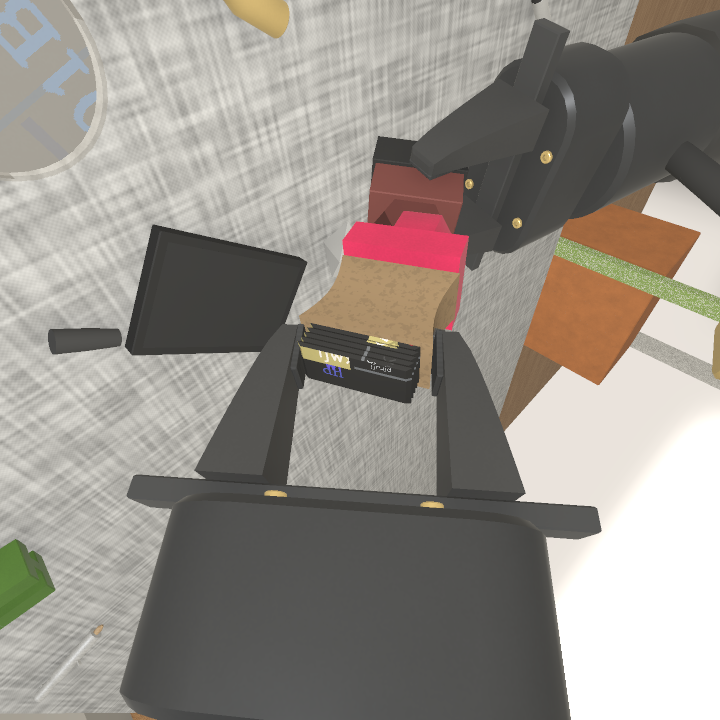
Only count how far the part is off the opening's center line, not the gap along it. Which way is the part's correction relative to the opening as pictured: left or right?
Left

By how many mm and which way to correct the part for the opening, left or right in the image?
5.6 mm left

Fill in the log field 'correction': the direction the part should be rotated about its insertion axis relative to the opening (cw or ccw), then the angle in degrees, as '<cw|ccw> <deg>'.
cw 9

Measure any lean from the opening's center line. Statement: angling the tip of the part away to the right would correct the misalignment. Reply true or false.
false

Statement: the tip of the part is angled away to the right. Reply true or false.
true

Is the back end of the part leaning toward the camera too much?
Yes

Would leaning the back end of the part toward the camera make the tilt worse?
Yes

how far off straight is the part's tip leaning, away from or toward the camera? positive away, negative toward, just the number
+8°
